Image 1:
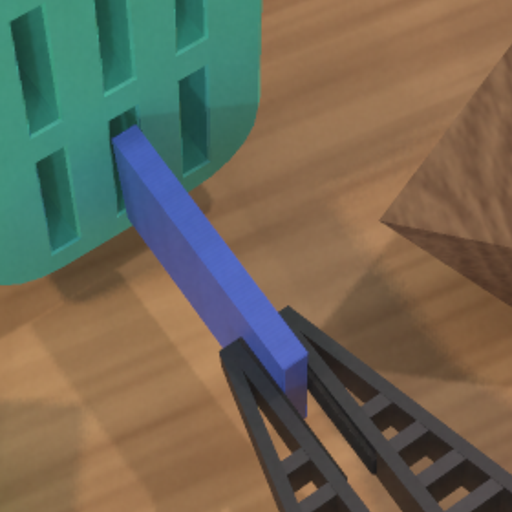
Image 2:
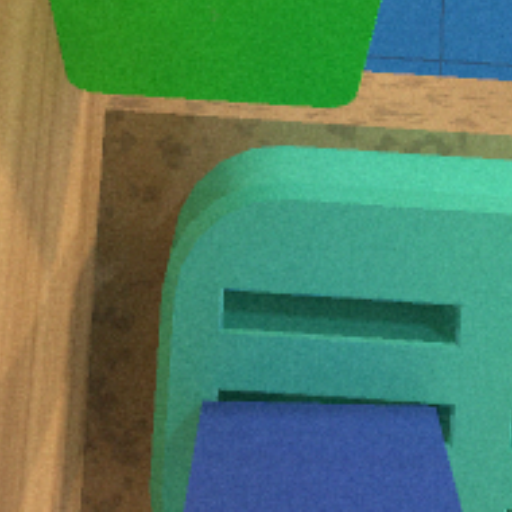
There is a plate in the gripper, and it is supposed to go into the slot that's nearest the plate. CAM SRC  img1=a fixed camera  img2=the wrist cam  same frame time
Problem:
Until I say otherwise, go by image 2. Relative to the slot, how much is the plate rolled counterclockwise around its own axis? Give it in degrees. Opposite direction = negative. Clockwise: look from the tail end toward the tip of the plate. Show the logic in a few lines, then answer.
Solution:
Across its tip, its midline runs from (202, 416) to (435, 422)
Matched to the slot, that would run from (202, 409) to (434, 430)
So it's rolled about 4° counterclockwise
Answer: 4
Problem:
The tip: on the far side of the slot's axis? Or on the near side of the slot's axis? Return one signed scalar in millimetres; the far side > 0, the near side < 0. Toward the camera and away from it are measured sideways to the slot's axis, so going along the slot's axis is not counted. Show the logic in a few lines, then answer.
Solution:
Image 2: tip at (318, 419), slot at (333, 418)
Image 1: tip at (130, 172), slot at (128, 162)
Let g be the gap along the axis, d the offset away from image 2's camera, and s the offset to the right in image 2
s ≈ -1.6 mm
In image 2 it looks -0.1 mm out along the axis: 0.46 g + 0.89 d + 0.01 s = -0.1
In image 1 it looks 1.2 mm out along the axis: 0.9 g + 0.03 d - 0.44 s = 1.2
Solving: g = 0.6 mm, d = -0.4 mm
Answer: -0.4
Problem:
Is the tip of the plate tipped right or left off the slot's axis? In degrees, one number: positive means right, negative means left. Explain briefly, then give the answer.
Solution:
Tip at (318, 419)
10 mm back along its center line: (320, 476)
If it were straight, that would be at (324, 475)
The difference has a component of 4.0 px left
At about 10.84 px/mm, that's 4.0 / 10.84 = 0.4 mm
Its tail end leans asin(0.4 / 10) = 2° that way, so its tip points right
Answer: 2
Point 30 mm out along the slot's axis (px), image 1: (262, 341)
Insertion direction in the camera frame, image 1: [-0.57, -0.71, 0.42]
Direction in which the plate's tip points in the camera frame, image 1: [-0.57, -0.72, 0.39]
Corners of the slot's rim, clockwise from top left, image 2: (217, 391), (451, 407), (449, 445), (215, 429)
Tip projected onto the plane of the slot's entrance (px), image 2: (317, 416)
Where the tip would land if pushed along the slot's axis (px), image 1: (128, 168)
